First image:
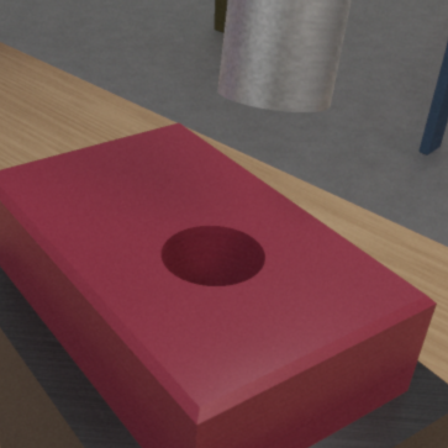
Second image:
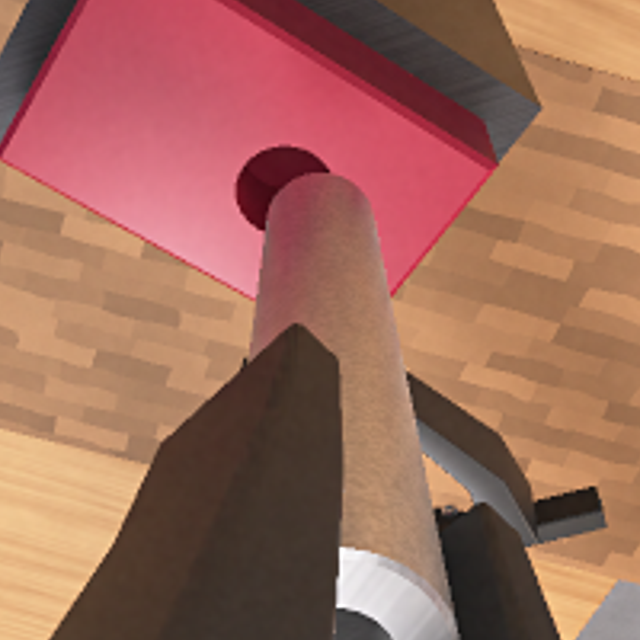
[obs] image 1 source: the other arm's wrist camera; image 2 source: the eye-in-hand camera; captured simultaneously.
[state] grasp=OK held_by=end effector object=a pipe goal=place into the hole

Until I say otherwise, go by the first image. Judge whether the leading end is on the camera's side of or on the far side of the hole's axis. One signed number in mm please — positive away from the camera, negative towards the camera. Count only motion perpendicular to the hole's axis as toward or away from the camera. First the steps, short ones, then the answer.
The first image: leading end at (273, 97), hole at (213, 254)
The second image: leading end at (320, 226), hole at (285, 192)
Let g be the gap along the axis, d the offset away from the first image's camera, and s the offset to the right in the first image
s ≈ 9.0 mm
In the first image it looks 27.7 mm out along the axis: 0.82 g + 0.58 d - 0.02 s = 27.7
In the second image it looks 5.9 mm out along the axis: 0.43 g - 0.85 d - 0.31 s = 5.9
Solving: g = 30.4 mm, d = 5.1 mm
=> +5.1

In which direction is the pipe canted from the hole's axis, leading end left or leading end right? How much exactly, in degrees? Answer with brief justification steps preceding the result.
Leading end at (273, 97)
10 mm back along its center line: (283, 36)
If it were straight, that would be at (280, 38)
The difference has a component of 3.7 px right
At about 6.02 px/mm, that's 3.7 / 6.02 = 0.6 mm
Its tail end leans asin(0.6 / 10) = 3° that way, so its leading end points left
=> Left, 3°

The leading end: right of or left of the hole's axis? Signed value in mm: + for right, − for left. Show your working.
Leading end at (273, 97), hole at (213, 254)
Gap along the axis ≈ 30.4 mm
Pushed straight in, it lands at (258, 242)
Its miss has a component of 44.5 px right
Scale that way ≈ 4.95 px/mm
Offset = 44.5 / 4.95 = 9.0 mm
=> +9.0

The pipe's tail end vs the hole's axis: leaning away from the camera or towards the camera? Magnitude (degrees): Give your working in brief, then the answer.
If it were straight, the pipe would be seen about 67° from end-on
It's seen about 79° from end-on
Its tail end leans 79 - 67 = 12° away from the camera, so its leading end points towards the camera
=> Away, 12°
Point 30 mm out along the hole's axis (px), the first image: (220, 109)
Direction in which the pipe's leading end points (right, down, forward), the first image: [-0.11, 0.85, 0.51]
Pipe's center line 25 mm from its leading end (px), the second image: (321, 267)
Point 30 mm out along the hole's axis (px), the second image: (282, 262)
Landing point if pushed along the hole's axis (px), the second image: (319, 157)
